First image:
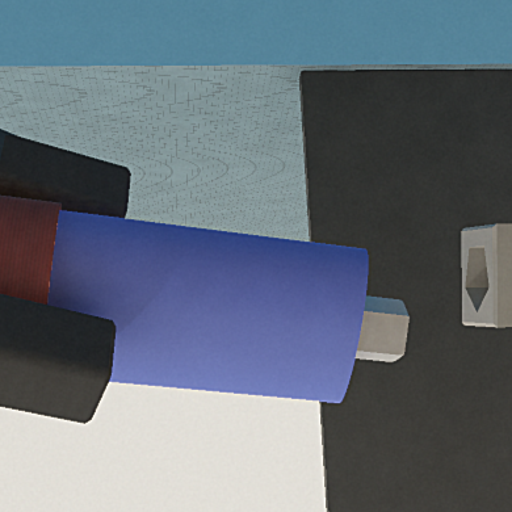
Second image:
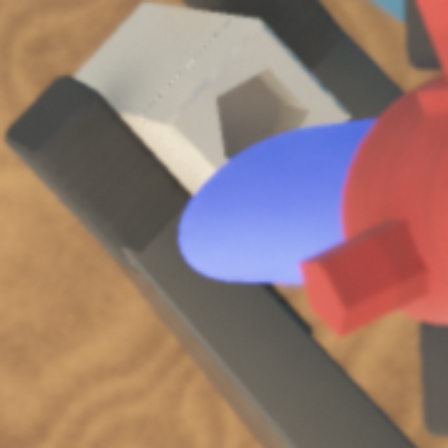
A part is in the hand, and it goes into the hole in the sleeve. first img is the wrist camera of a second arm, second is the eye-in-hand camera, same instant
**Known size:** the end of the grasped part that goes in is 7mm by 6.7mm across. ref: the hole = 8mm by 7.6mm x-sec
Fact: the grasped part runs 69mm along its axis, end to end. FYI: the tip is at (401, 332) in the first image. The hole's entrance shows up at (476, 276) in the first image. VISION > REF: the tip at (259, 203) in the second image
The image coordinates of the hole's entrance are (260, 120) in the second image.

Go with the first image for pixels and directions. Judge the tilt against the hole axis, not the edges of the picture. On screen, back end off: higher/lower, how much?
Higher, 7°
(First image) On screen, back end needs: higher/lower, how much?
Lower, 7°
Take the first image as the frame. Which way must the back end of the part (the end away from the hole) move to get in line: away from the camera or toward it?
Toward it
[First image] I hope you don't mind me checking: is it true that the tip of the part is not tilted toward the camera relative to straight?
No
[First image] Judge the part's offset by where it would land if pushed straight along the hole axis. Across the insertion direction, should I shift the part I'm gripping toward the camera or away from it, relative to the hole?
I should shift it away from the camera.
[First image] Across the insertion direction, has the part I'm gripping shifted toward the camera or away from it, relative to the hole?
It has shifted toward the camera.
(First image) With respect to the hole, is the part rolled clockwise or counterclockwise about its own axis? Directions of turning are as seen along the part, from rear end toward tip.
Clockwise
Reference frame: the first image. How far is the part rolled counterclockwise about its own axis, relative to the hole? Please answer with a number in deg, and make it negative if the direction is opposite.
-24
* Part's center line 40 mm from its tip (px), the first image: (21, 291)
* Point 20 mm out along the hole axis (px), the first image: (304, 276)
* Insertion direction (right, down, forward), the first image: [0.93, 0.00, 0.36]
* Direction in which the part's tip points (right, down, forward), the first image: [0.95, 0.12, 0.30]
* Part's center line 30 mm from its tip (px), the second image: (428, 196)
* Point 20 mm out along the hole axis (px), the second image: (352, 144)
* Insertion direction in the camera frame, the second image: [-0.35, -0.16, 0.92]
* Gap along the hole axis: 10 mm
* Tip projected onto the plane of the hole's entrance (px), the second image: (220, 189)
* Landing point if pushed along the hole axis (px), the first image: (481, 331)
